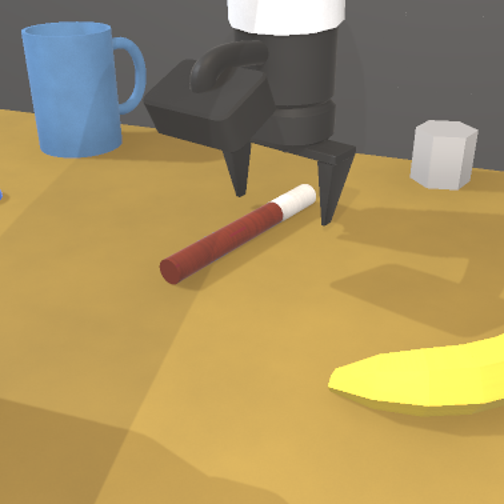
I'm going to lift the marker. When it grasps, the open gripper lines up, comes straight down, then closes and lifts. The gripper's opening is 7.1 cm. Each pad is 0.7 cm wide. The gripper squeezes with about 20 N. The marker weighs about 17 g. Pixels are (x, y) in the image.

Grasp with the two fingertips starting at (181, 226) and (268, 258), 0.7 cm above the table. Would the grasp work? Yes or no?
Yes
